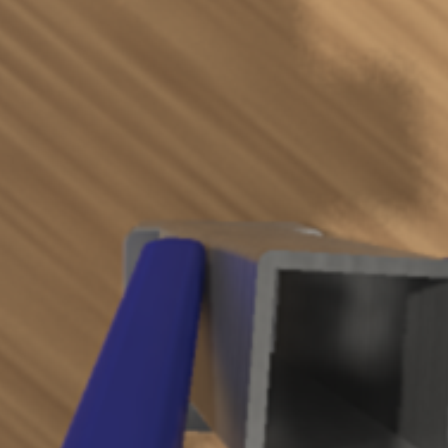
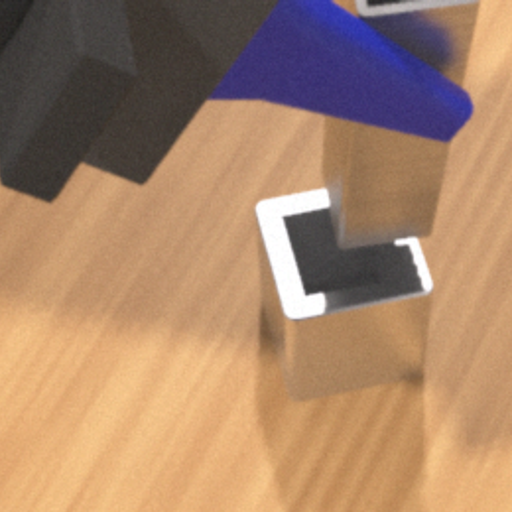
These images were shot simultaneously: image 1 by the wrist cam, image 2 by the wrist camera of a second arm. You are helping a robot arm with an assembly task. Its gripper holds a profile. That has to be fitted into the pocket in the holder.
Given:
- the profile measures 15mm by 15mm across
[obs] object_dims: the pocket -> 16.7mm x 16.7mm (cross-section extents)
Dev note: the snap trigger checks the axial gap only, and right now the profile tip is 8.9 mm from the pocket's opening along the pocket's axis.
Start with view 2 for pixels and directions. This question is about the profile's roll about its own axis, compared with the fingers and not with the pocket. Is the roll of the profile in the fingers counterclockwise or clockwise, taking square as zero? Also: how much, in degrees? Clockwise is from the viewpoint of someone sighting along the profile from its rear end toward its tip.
0 deg

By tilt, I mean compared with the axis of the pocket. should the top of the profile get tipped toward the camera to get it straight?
no

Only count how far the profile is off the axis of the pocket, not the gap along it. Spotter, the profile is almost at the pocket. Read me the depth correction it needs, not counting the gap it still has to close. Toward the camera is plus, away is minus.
+2.0 mm

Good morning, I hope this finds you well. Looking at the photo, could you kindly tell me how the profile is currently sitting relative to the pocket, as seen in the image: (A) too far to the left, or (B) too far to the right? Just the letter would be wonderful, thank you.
B

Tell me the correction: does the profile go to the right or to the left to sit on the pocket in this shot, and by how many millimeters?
To the left, 5.1 millimeters

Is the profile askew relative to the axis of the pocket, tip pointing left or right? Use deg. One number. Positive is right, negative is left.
-3

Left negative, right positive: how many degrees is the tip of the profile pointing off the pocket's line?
-3°

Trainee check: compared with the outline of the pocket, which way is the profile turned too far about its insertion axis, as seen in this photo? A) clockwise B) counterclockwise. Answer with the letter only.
A

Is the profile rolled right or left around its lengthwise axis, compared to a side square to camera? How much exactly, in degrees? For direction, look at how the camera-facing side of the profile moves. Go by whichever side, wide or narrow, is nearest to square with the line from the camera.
18 deg right
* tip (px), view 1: x=222, y=292
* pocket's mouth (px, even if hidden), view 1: x=224, y=331
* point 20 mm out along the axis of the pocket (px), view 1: x=229, y=357
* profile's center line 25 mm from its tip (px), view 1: x=269, y=318
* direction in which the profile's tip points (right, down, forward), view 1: [-0.20, 0.06, 0.98]
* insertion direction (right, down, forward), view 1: [-0.05, 0.06, 1.00]
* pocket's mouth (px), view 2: x=342, y=245
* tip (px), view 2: x=376, y=200
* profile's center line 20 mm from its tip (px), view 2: x=386, y=124
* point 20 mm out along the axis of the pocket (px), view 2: x=344, y=160
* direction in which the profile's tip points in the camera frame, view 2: [-0.05, 0.31, 0.95]
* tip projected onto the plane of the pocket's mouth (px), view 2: x=374, y=236
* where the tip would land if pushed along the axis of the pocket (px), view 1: x=220, y=285

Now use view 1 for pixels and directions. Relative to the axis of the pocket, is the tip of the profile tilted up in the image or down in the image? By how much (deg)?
0 deg
